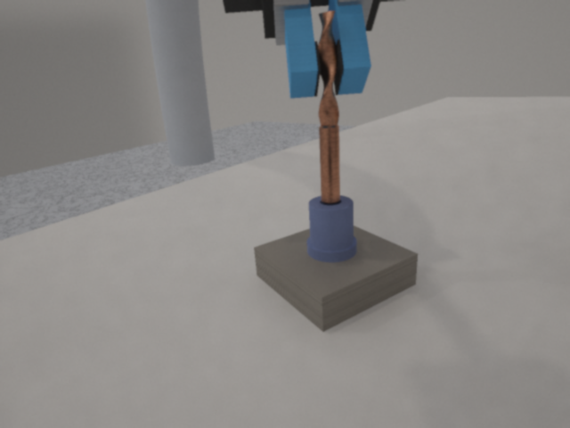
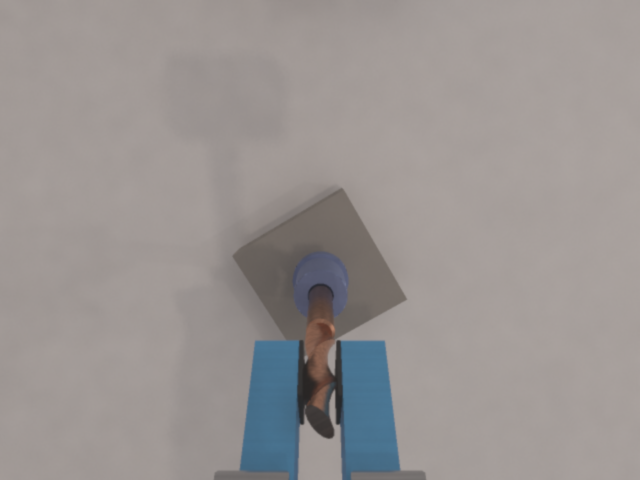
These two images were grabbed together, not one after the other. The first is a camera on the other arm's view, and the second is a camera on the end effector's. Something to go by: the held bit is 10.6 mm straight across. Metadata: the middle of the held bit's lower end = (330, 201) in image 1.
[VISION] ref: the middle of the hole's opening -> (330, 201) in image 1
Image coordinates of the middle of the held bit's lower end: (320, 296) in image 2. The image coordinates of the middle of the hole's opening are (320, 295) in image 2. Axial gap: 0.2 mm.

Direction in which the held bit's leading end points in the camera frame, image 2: [0.00, -0.19, 0.98]
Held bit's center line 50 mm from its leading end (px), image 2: (320, 343)
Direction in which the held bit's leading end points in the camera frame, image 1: [0.07, 0.93, 0.36]
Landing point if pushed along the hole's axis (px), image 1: (330, 201)
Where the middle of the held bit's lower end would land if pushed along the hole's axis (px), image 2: (320, 296)
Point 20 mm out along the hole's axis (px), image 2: (320, 311)
